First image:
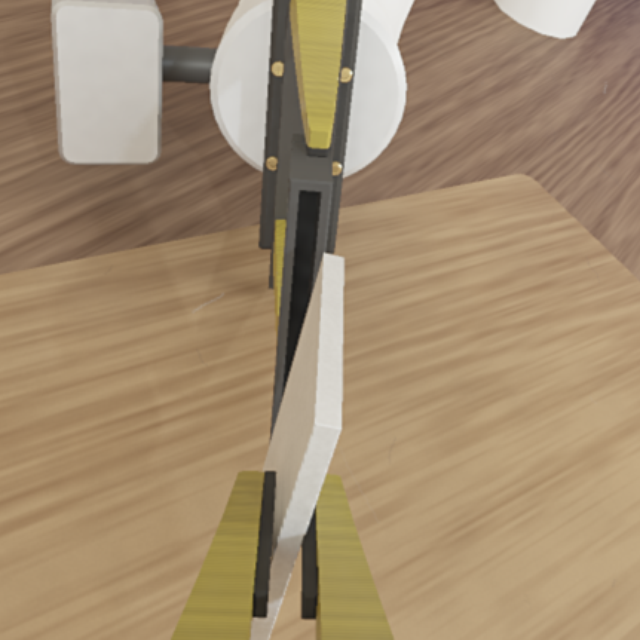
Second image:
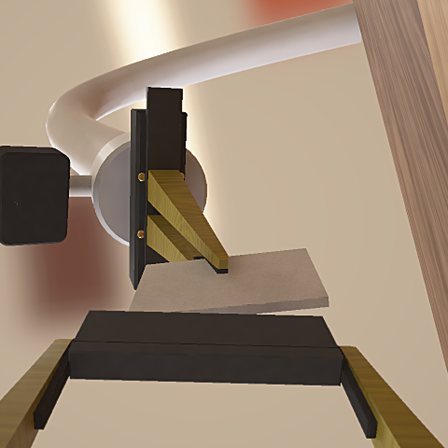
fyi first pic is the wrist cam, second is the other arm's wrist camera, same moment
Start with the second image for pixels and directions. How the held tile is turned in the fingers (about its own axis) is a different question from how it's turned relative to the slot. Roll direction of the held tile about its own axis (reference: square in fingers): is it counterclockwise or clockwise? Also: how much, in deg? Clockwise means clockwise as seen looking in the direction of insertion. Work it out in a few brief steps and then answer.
Across its leading end, its midline runs from [127, 321] to [328, 302]
Square in the fingers, that would run from [125, 306] to [328, 318]
So it's rolled about 10° clockwise
So: 10 degrees clockwise

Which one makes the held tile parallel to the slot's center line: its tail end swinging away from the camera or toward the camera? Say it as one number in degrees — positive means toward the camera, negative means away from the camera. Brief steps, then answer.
Leading end at [226, 312]
30 mm back along its center line: [225, 275]
If it were straight, that would be at [223, 277]
The difference has a component of 2.4 px toward the camera
At about 2.51 px/mm, that's 2.4 / 2.51 = 1.0 mm
Its tail end leans asin(1.0 / 30) = 2° that way, so its leading end points away from the camera
So: -2

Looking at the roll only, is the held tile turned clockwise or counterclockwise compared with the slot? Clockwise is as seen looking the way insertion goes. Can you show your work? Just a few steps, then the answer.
Across its leading end, its midline runs from [127, 321] to [328, 302]
Matched to the slot, that would run from [125, 308] to [328, 315]
So it's rolled about 8° clockwise
So: Clockwise
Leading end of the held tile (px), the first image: [295, 387]
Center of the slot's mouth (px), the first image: [297, 333]
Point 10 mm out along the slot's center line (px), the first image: [296, 361]
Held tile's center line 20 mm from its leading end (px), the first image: [288, 459]
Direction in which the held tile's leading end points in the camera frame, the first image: [0.02, -0.54, 0.84]
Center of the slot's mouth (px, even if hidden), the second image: [205, 325]
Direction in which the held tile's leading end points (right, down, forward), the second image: [-0.04, 0.29, -0.96]
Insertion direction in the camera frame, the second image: [-0.01, 0.26, -0.97]
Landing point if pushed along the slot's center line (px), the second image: [227, 326]
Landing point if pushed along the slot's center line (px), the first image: [296, 358]

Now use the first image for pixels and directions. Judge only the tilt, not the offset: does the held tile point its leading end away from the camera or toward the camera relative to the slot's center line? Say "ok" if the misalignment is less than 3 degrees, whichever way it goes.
ok

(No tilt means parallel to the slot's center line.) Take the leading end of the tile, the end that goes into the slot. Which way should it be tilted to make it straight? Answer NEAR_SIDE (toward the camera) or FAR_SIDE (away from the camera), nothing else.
FAR_SIDE
